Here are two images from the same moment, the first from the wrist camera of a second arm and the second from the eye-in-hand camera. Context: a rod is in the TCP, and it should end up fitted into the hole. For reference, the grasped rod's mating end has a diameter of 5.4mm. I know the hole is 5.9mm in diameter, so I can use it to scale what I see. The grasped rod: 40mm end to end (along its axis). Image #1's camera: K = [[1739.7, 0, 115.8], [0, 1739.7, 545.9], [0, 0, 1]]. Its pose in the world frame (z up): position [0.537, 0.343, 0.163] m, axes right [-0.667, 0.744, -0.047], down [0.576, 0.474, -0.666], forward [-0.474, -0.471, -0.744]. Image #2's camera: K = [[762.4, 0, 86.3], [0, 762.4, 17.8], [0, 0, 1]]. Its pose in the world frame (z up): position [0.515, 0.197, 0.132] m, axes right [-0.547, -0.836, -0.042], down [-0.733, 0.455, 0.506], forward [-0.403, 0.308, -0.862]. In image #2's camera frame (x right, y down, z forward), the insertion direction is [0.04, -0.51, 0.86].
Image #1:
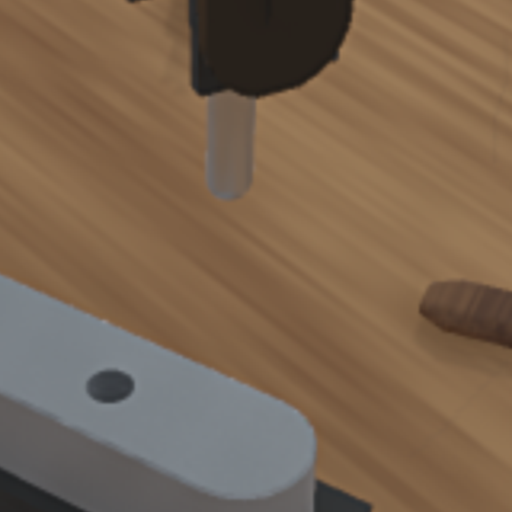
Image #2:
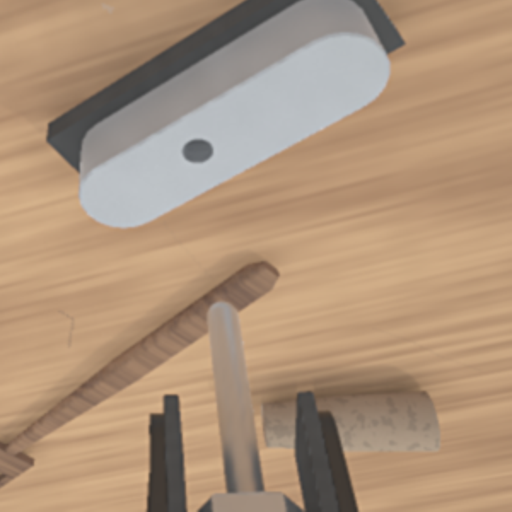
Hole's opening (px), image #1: [109, 386]
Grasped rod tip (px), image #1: [228, 195]
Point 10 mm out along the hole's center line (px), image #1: [105, 323]
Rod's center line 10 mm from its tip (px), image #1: [230, 120]
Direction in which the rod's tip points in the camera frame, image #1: [0.02, 0.67, 0.74]
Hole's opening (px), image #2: [197, 151]
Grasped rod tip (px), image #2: [221, 305]
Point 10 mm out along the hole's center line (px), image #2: [202, 188]
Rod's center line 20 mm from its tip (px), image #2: [235, 416]
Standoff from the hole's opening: 21.8 mm
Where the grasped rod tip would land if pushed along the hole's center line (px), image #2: [209, 214]
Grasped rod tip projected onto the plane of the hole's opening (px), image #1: [228, 340]
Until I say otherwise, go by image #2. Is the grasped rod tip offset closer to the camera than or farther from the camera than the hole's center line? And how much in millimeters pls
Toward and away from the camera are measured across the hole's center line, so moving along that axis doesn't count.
16.3 mm farther
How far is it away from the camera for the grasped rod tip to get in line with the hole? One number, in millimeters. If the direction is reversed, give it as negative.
-16.3
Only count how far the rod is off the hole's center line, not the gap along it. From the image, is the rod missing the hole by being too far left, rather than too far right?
No
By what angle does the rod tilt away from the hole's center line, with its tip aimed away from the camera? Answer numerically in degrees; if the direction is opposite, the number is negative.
-1
